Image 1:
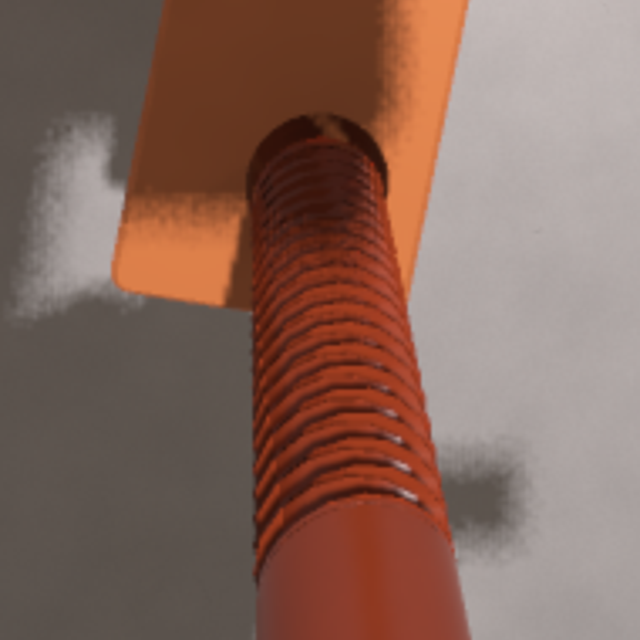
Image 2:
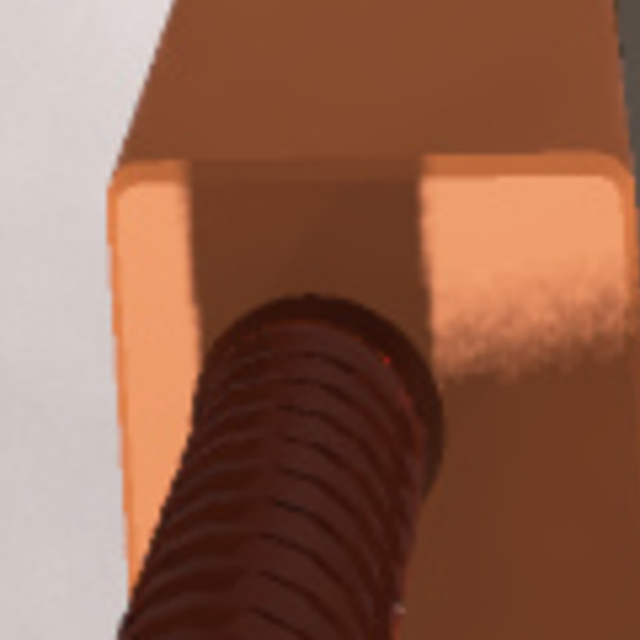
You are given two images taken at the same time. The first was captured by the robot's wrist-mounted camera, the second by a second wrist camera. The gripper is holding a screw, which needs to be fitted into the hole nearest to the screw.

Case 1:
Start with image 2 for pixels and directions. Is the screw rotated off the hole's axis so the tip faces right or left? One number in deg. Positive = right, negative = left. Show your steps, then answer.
Tip at (312, 438)
10 mm back along its center line: (281, 554)
If it were straight, that would be at (294, 566)
The difference has a component of 14.4 px left
At about 16.39 px/mm, that's 14.4 / 16.39 = 0.9 mm
Its tail end leans asin(0.9 / 10) = 5° that way, so its tip points right
Answer: 5
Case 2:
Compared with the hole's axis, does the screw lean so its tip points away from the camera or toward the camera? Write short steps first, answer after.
If it were straight, the screw would be seen about 38° from end-on
It's seen about 36° from end-on
Its tail end leans 38 - 36 = 2° toward the camera, so its tip points away from the camera
Answer: away
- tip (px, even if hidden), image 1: (317, 196)
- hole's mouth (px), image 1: (317, 184)
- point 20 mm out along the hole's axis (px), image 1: (318, 287)
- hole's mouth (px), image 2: (317, 424)
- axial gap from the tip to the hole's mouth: 1.8 mm
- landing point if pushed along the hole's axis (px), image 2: (315, 417)
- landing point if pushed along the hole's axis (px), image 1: (317, 188)
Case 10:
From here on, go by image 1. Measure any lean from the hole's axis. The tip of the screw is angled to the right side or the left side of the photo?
It is angled to the left side.
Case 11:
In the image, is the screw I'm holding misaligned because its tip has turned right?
No
